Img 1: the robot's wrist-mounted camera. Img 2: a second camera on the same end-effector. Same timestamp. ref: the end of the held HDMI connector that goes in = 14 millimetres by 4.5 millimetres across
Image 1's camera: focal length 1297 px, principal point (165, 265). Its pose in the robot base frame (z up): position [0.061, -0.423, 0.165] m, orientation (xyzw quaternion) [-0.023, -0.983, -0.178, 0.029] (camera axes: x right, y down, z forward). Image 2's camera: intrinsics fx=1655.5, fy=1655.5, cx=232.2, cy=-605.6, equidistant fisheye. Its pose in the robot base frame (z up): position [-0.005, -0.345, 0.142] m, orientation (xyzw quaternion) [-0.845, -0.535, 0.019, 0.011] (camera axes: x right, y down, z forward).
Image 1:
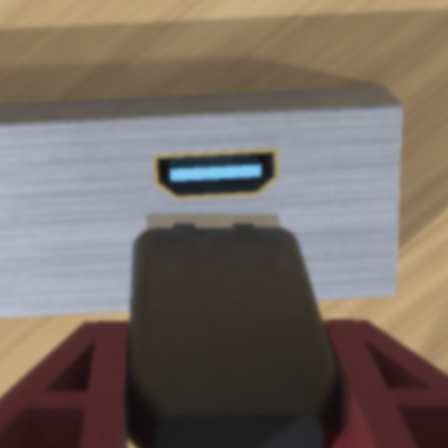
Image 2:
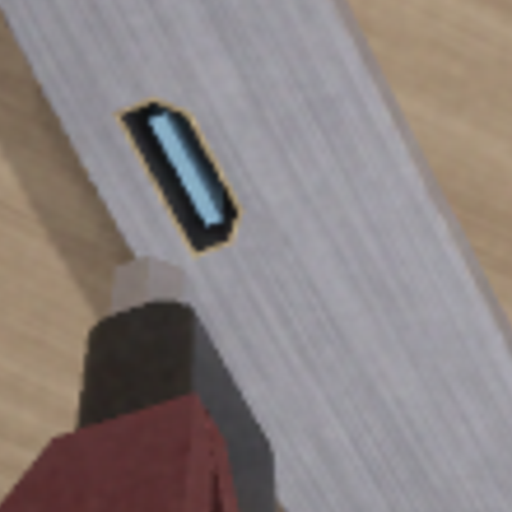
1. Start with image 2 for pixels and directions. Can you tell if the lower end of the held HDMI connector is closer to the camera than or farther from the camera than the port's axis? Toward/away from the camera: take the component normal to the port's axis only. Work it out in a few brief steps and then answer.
Image 2: leading end at (184, 328), port at (185, 174)
Image 1: leading end at (211, 232), port at (216, 174)
Let g be the gap along the axis, d the offset away from image 2's camera, and s the offset to the right in image 2
s ≈ 1.2 mm
In image 2 it looks 11.6 mm out along the axis: 0.42 g + 0.91 d - 0.01 s = 11.6
In image 1 it looks 5.7 mm out along the axis: 0.3 g - 0.72 d + 0.63 s = 5.7
Solving: g = 22.3 mm, d = 2.4 mm
Answer: Farther

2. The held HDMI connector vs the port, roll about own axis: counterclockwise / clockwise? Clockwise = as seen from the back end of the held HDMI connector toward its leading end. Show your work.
Across its leading end, its midline runs from (155, 337) to (212, 318)
Matched to the port, that would run from (156, 338) to (212, 317)
So it's rolled about 2° clockwise
Answer: Clockwise

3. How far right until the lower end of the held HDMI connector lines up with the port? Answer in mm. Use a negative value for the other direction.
-1.2

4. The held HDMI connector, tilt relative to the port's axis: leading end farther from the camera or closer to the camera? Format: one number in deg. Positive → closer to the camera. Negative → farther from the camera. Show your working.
If it were straight, the held HDMI connector would be seen about 30° from end-on
It's seen about 33° from end-on
Its back end leans 33 - 30 = 3° farther from the camera, so its leading end points closer to the camera
Answer: 3

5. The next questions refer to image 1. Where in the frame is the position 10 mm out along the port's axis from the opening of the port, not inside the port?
(224, 198)

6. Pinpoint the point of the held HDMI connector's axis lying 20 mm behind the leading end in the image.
(220, 303)

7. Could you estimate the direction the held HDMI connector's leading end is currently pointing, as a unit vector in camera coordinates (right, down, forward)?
[-0.01, -0.36, 0.93]

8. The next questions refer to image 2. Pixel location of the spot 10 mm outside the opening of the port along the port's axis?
(179, 225)

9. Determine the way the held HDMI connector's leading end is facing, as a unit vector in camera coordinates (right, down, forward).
[-0.01, -0.01, 1.00]

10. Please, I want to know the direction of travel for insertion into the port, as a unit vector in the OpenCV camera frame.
[0.02, 0.04, 1.00]

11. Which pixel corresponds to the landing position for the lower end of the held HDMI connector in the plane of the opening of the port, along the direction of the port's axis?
(196, 201)

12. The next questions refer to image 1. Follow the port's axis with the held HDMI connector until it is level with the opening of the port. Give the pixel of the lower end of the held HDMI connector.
(194, 173)

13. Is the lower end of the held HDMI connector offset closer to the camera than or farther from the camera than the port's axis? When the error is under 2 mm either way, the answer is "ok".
ok

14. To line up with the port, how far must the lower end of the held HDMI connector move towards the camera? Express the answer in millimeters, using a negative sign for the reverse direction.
-1.0
